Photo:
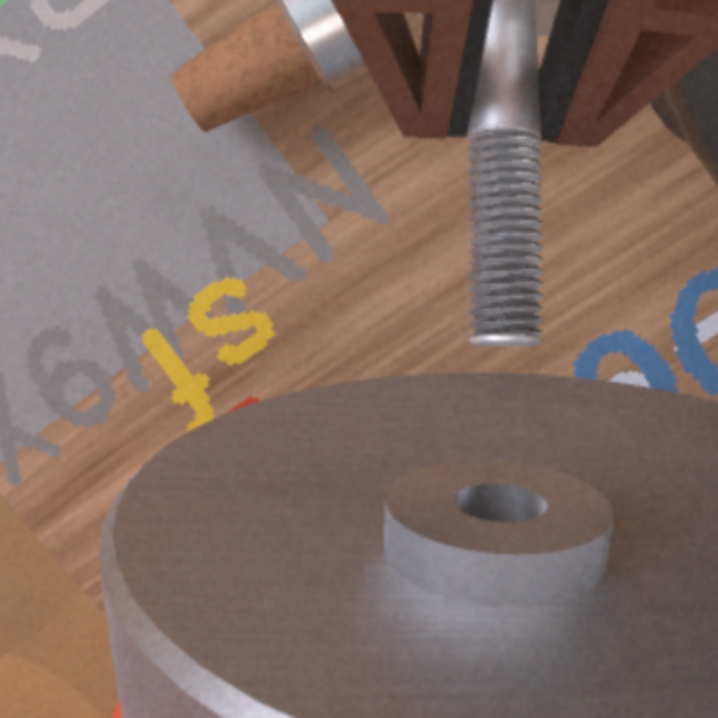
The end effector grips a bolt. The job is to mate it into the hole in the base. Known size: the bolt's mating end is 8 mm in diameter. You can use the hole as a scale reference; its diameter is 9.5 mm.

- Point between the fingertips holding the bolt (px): (499, 115)
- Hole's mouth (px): (499, 502)
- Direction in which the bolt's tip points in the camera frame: [-0.01, 1.00, 0.07]
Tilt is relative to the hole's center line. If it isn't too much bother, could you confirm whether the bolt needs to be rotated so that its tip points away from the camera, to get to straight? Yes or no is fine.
Yes
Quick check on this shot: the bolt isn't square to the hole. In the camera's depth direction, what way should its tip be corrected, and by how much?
Away from the camera, 18°
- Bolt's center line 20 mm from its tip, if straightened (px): (515, 150)
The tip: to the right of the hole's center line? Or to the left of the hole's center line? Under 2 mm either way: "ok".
ok
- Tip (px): (506, 343)
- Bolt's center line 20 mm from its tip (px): (505, 158)
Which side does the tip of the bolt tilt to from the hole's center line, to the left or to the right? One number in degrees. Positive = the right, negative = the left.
+3
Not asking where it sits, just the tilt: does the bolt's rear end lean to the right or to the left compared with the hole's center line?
Left
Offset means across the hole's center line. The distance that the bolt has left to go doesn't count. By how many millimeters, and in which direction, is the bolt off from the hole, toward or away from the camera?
8.4 mm away from the camera
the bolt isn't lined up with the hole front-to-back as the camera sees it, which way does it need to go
forward, toward the camera
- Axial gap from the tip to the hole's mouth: 14.2 mm
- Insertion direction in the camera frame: [-0.01, 0.93, 0.37]
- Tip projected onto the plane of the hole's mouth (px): (497, 471)
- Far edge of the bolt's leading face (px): (506, 346)
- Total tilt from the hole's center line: 18 deg
